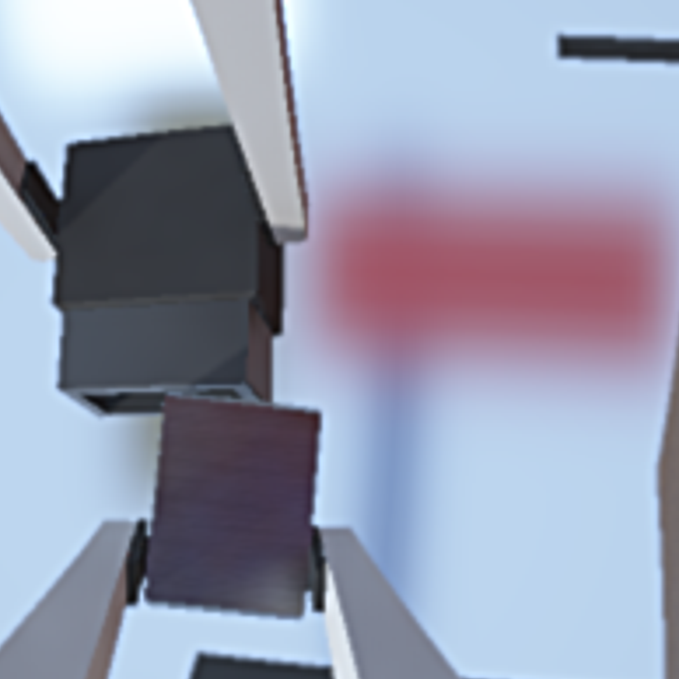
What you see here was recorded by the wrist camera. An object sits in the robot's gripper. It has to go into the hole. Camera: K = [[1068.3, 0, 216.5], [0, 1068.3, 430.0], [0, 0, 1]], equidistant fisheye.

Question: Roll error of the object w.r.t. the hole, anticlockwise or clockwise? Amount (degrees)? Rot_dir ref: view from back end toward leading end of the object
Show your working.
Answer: Across its leading end, its midline runs from (169, 397) to (312, 413)
Matched to the hole, that would run from (172, 402) to (312, 408)
So it's rolled about 19° clockwise
Final answer: 19° clockwise

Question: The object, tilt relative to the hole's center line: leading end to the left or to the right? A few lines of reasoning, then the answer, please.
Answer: Leading end at (241, 405)
30 mm back along its center line: (222, 598)
If it were straight, that would be at (235, 599)
The difference has a component of 12.6 px to the left
At about 6.63 px/mm, that's 12.6 / 6.63 = 1.9 mm
Its back end leans asin(1.9 / 30) = 4° that way, so its leading end points to the right
Final answer: right

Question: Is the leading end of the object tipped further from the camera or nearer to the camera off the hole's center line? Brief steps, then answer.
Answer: If it were straight, the object would be seen about 76° from end-on
It's seen about 79° from end-on
Its back end leans 79 - 76 = 3° further from the camera, so its leading end points nearer to the camera
Final answer: nearer

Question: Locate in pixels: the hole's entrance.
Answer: (166, 401)

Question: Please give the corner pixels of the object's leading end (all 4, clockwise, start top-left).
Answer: (170, 391), (317, 407), (307, 418), (168, 402)

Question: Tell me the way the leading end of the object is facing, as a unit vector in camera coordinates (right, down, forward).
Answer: [0.10, -0.98, 0.16]

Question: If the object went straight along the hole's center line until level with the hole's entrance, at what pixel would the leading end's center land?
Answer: (241, 386)

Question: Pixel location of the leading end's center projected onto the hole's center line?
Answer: (165, 419)

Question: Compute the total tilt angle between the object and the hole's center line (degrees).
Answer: 5
